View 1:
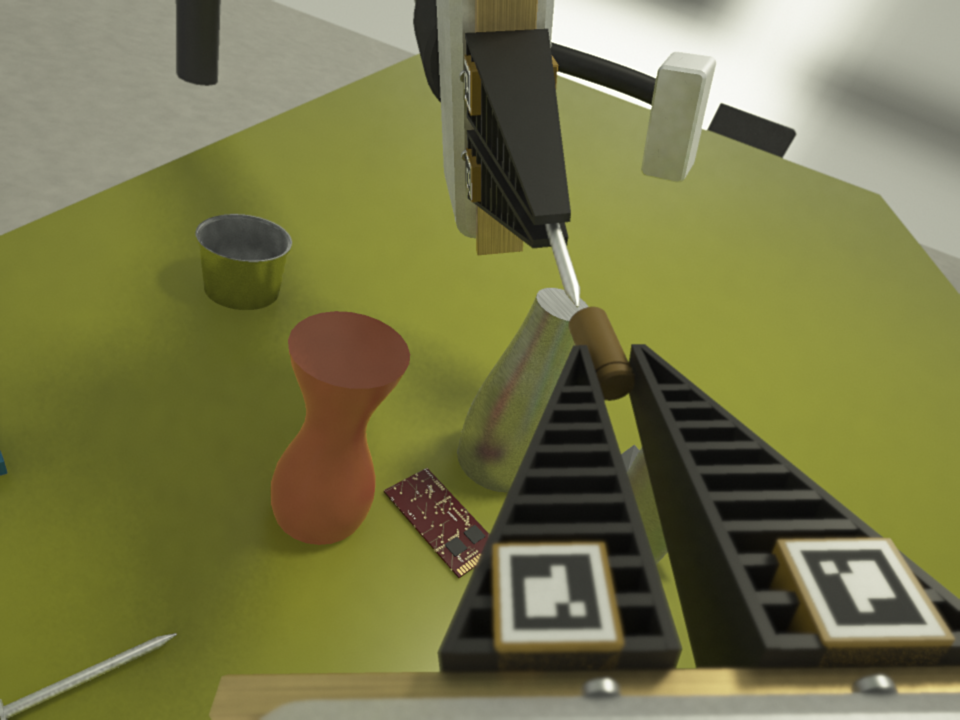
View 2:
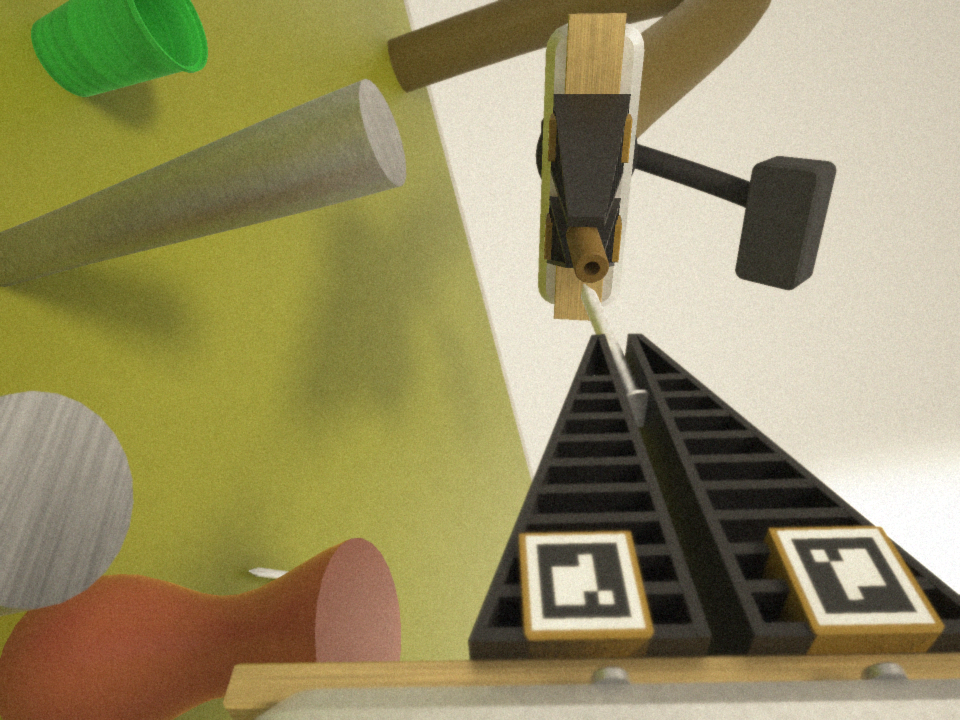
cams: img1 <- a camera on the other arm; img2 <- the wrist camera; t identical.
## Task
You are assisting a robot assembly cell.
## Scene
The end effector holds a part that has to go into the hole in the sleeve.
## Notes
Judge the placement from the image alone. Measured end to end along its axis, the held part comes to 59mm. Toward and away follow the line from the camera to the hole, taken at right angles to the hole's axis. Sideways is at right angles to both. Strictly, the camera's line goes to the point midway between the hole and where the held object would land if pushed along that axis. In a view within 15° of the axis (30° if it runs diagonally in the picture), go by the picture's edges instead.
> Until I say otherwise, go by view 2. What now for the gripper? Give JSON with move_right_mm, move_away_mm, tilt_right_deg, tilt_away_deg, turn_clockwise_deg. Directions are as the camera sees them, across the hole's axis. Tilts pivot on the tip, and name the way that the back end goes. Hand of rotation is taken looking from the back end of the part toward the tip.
{"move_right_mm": 3.6, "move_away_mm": 1.7, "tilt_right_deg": -4, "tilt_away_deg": 1, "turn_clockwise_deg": 0}
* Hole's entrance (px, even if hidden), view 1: (587,321)
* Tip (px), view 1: (577,306)
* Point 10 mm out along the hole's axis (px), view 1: (577,298)
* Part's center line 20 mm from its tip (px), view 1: (563,262)
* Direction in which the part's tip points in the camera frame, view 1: [0.11, 0.75, -0.65]
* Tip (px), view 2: (583,284)
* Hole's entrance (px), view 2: (591,268)
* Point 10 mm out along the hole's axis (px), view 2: (596,284)
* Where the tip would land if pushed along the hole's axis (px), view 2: (579,267)
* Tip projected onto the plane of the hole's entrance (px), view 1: (587,331)
